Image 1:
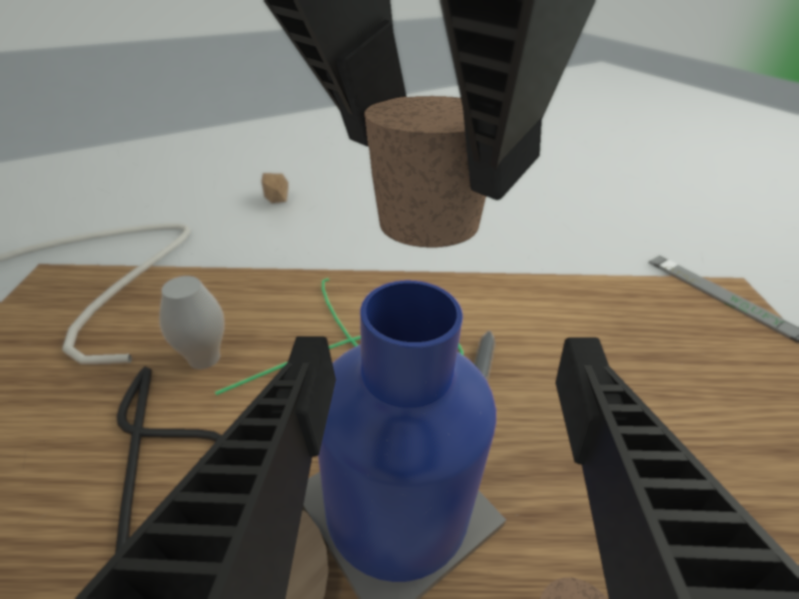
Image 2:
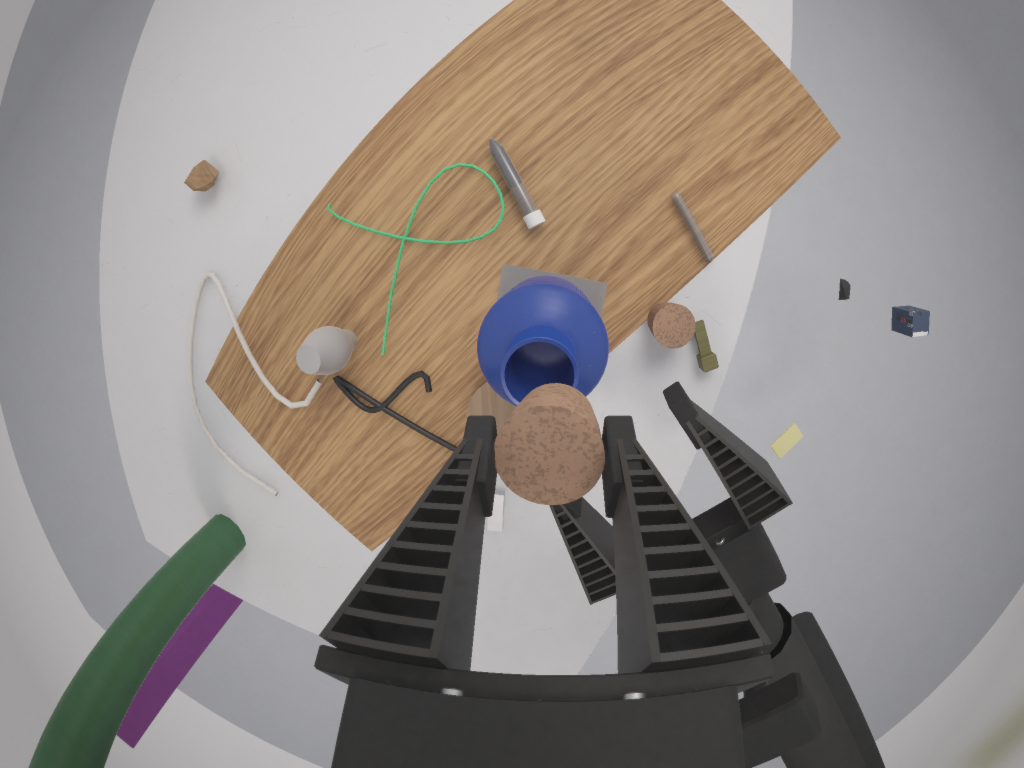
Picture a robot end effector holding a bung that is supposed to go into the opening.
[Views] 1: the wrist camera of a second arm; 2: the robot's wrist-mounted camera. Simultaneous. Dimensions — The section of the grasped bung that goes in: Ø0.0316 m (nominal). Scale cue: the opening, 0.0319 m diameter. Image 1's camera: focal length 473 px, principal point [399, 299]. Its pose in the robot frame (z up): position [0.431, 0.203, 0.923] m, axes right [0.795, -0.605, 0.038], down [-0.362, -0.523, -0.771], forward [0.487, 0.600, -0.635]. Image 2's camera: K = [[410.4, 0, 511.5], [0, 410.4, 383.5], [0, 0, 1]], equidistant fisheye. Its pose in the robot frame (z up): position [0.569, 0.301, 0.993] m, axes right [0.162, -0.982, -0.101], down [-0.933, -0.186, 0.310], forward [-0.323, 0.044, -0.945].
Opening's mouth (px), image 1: [411, 310]
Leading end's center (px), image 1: [429, 223]
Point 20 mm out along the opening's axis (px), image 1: [414, 263]
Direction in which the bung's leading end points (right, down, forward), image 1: [0.00, 0.81, 0.59]
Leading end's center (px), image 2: [555, 420]
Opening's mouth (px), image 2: [539, 376]
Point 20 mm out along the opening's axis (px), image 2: [537, 390]
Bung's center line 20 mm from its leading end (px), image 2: [551, 443]
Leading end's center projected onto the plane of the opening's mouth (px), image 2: [555, 385]
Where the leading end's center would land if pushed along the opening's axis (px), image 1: [419, 327]
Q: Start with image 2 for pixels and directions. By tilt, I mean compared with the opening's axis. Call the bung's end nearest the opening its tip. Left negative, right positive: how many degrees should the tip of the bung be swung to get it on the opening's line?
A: -4°
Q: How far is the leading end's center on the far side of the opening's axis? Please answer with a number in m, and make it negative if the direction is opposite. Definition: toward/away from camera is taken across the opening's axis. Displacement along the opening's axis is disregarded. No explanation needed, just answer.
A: 0.0040
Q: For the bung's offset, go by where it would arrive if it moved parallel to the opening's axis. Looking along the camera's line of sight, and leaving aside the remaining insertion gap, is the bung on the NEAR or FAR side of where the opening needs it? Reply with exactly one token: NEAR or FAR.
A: FAR
